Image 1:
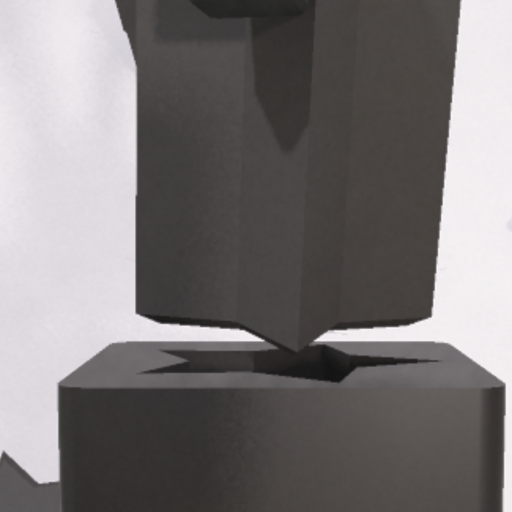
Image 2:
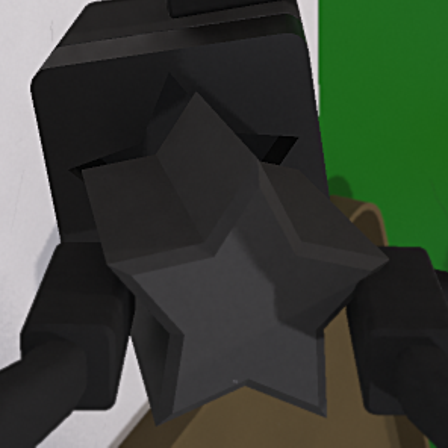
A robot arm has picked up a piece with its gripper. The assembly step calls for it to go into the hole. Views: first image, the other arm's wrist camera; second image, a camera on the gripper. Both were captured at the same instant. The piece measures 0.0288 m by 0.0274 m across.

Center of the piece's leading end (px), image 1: (279, 312)
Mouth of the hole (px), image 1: (279, 360)
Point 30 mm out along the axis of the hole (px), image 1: (279, 57)
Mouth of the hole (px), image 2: (189, 189)
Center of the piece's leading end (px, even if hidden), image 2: (189, 202)
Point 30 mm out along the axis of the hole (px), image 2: (175, 286)
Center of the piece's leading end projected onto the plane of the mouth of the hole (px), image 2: (190, 188)
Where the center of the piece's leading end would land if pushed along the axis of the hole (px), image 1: (279, 361)
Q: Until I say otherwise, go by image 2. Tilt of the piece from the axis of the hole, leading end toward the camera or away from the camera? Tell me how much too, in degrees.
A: Away, 6.2 degrees
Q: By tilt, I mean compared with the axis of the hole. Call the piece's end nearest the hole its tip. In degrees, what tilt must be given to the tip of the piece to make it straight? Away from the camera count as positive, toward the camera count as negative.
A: -6.2°
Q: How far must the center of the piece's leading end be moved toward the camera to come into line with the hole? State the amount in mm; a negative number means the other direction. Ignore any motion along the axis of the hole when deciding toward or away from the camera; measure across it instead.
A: -0.1
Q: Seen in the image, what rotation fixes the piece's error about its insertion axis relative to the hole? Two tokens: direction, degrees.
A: anticlockwise 12.3
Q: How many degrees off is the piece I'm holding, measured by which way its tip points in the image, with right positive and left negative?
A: -11.7°
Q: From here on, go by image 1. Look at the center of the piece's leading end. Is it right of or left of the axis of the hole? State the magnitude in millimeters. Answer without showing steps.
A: 0.0 mm
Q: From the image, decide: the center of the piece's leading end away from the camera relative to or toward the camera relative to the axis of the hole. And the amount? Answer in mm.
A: Toward, 0.3 mm
